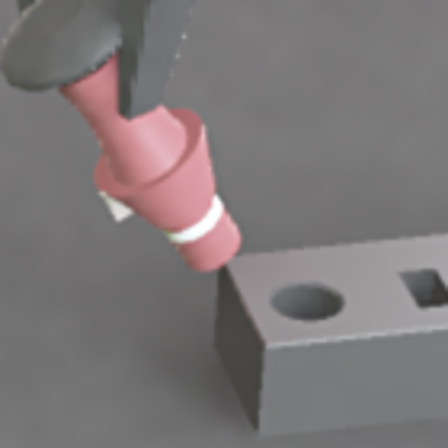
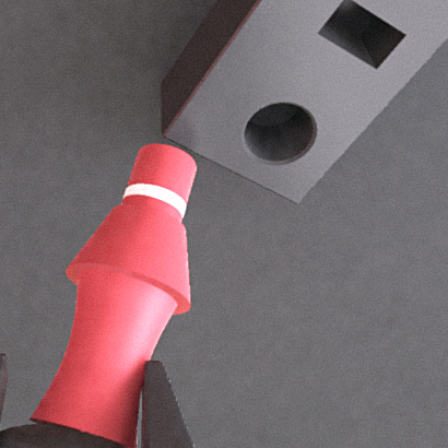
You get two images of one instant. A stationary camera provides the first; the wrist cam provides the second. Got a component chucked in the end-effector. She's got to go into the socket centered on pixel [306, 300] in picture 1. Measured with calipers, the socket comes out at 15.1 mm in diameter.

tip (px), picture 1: x=214, y=250
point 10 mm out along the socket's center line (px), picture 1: x=310, y=261
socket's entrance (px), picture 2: x=279, y=134
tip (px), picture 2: x=167, y=159
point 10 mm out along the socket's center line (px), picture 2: x=285, y=160
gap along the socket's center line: 3.4 mm
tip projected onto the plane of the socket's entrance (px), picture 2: x=167, y=150
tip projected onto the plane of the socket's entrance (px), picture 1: x=213, y=263

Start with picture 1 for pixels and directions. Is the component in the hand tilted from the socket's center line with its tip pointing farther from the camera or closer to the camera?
farther

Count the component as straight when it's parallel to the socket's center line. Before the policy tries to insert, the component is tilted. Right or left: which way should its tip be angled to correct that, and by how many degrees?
Left, 30 degrees

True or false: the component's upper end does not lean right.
true

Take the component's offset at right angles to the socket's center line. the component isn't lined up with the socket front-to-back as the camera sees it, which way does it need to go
forward, toward the camera

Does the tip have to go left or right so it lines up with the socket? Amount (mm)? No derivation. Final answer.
21.0 mm right

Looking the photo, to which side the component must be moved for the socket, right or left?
Right
